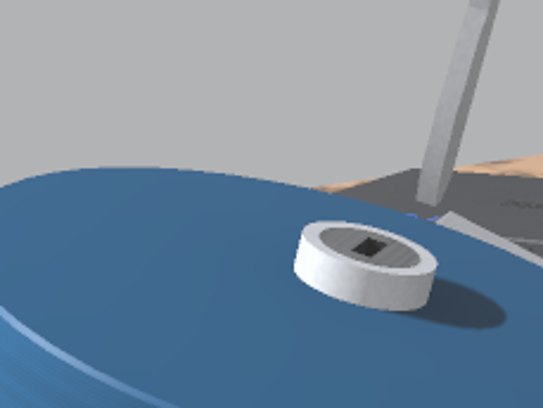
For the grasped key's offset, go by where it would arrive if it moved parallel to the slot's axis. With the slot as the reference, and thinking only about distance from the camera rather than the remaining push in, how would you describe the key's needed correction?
Closer to the camera
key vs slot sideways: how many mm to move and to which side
6 mm, left
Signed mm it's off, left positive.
-6 mm
